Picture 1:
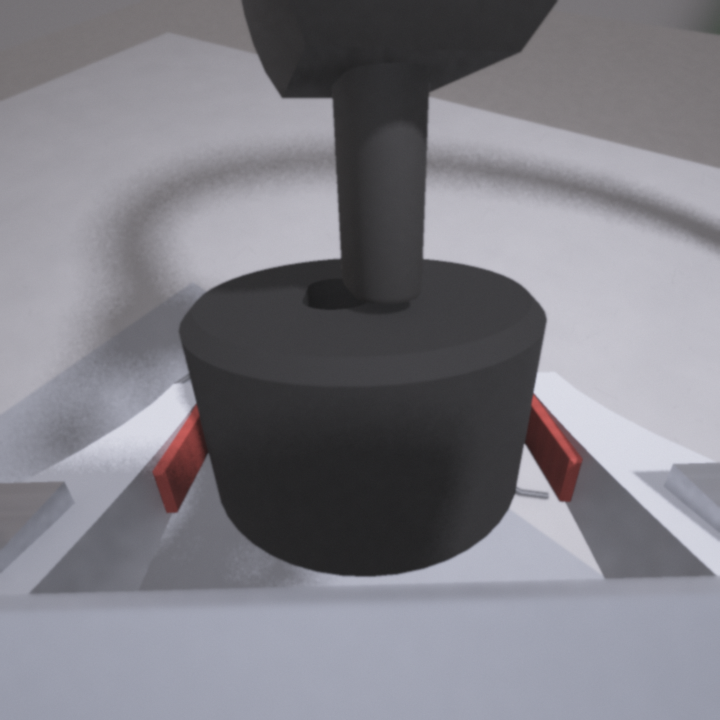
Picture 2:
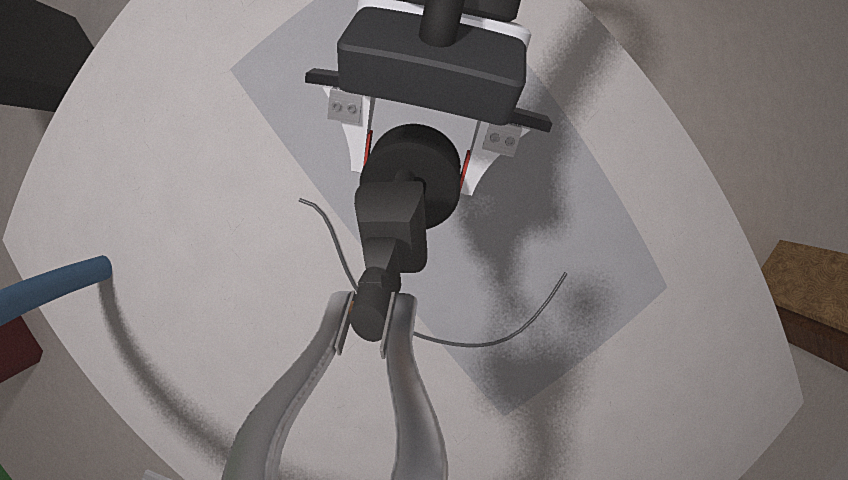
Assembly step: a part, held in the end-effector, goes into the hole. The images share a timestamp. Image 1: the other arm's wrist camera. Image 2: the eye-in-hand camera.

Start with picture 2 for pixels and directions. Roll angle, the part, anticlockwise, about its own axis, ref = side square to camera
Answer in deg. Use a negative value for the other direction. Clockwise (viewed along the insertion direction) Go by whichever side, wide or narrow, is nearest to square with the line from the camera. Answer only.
18
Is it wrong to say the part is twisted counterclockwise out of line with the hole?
No
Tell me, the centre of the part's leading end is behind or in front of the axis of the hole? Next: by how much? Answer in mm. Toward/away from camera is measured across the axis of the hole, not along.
In front, 4.5 mm
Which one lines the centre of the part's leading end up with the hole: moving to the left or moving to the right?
Right
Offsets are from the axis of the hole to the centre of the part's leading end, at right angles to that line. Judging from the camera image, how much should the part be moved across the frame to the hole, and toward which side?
6.3 mm toward the right
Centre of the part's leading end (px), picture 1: (379, 287)
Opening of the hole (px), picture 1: (337, 292)
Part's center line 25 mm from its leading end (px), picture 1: (376, 67)
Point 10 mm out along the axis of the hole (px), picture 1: (333, 222)
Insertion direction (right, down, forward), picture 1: [0.03, 0.90, 0.43]
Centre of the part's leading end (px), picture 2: (405, 182)
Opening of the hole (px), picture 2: (415, 191)
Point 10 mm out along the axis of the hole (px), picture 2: (413, 201)
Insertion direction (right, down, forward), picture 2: [0.09, -0.60, 0.79]
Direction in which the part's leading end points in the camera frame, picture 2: [0.09, -0.60, 0.79]
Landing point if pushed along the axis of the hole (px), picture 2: (405, 180)
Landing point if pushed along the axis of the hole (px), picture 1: (379, 300)
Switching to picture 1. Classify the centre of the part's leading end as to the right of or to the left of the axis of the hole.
Right
